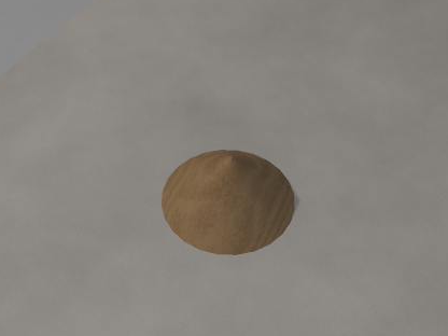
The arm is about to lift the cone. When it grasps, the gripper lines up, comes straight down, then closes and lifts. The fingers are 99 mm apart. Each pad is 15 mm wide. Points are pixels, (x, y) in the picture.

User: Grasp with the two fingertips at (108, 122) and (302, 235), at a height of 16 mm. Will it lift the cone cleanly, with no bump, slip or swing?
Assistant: No
